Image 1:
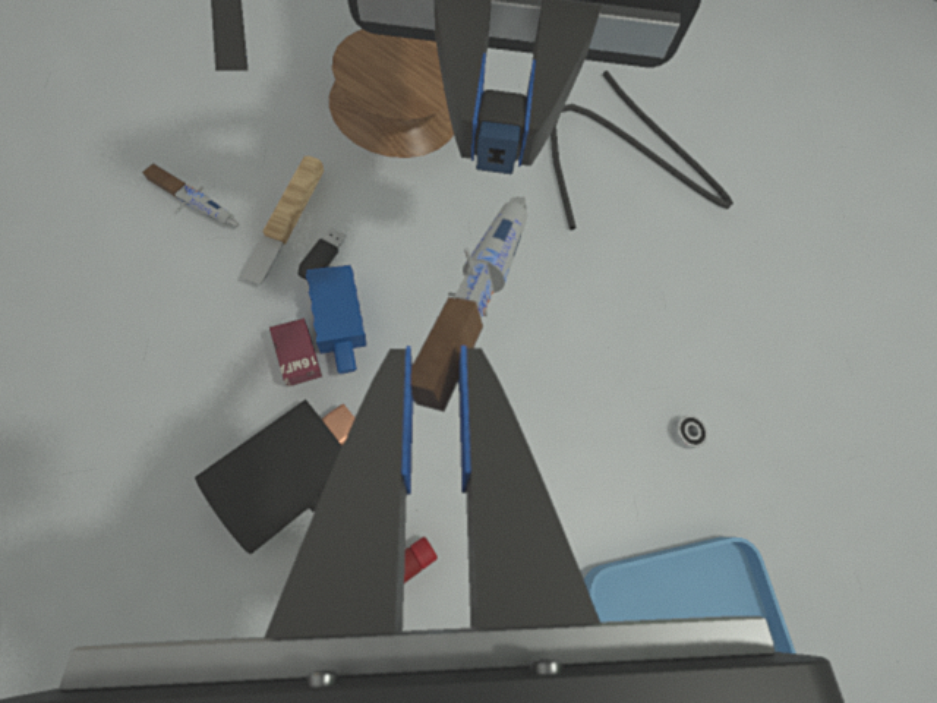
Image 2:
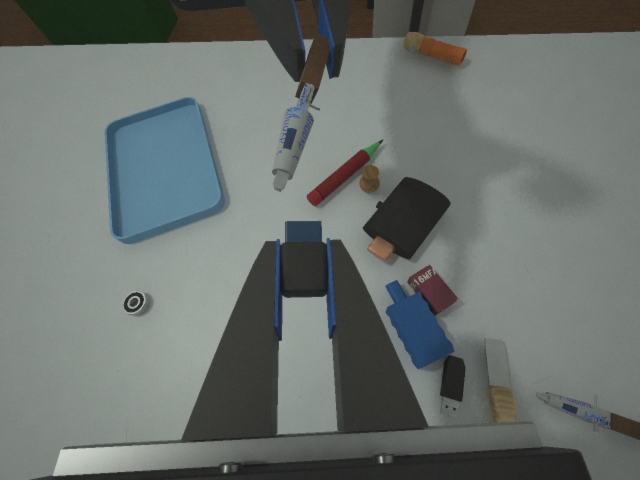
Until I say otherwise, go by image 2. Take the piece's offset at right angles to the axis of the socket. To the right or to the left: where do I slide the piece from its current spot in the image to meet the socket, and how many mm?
To the right, 9.3 mm
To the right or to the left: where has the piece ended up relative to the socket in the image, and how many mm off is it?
To the left, 9.3 mm
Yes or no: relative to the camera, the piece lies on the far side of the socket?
Yes
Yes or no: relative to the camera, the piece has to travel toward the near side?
Yes
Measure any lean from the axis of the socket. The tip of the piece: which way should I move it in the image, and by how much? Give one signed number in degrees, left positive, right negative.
-15°
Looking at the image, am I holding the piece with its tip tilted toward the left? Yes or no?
Yes
